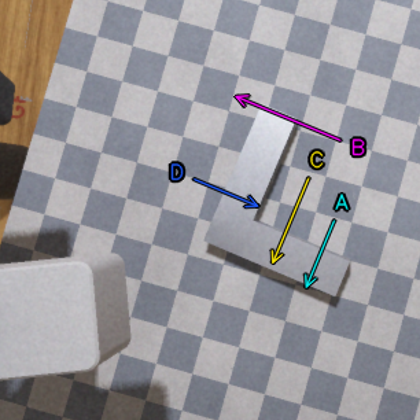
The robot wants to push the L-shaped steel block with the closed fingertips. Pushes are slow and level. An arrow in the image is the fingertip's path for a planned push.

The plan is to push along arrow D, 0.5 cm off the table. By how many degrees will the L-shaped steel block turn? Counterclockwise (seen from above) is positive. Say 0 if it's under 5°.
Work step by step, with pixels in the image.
The push goes from (194, 179) to (257, 205).
In the image, it goes mostly right.
The center of mass is at (269, 211).
The push's line passes through the center of mass.
Pushing right, through the center of mass, slides it with almost no turn.
Answer: 0
